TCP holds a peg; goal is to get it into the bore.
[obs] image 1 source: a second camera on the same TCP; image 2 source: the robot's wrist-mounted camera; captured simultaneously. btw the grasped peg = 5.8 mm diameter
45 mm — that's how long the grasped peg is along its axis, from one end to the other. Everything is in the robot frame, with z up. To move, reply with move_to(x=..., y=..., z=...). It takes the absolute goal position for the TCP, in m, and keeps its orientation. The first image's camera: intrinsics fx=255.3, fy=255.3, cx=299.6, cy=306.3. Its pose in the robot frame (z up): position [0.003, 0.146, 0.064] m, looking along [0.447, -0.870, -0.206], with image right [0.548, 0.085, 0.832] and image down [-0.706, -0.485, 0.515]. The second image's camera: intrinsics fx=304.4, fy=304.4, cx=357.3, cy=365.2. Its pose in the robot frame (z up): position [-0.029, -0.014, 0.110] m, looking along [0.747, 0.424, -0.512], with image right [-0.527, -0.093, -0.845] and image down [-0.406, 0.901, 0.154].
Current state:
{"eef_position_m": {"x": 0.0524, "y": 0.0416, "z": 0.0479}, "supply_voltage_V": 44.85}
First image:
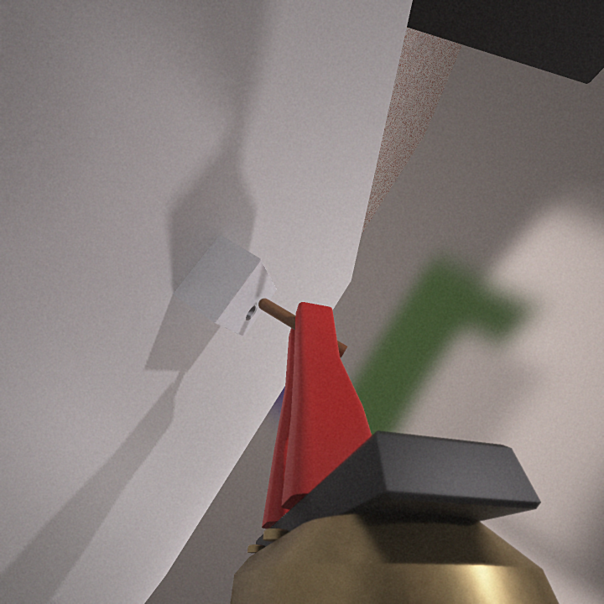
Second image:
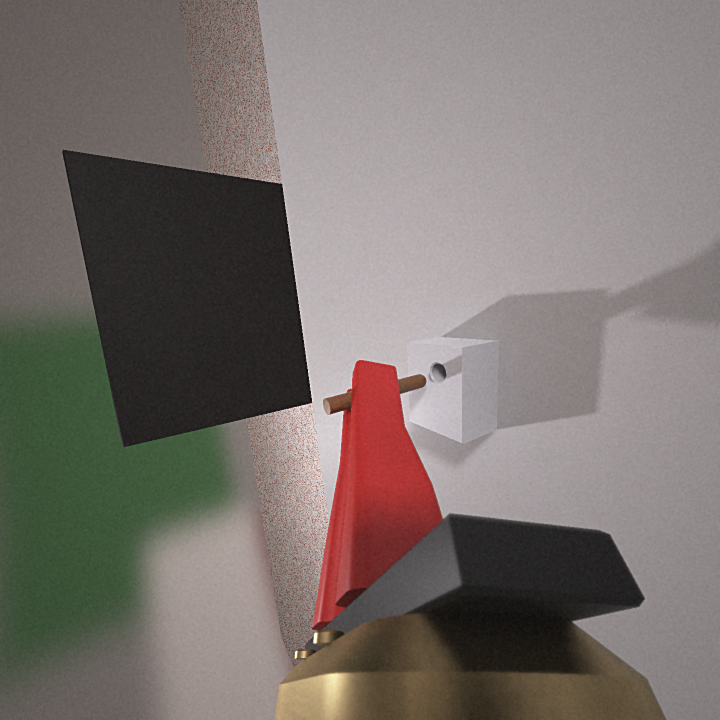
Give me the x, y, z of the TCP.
{"x": 0.0524, "y": 0.0416, "z": 0.0479}
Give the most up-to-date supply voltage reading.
44.85 V
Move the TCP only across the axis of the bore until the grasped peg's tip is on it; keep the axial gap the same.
move_to(x=0.0475, y=0.0363, z=0.0479)
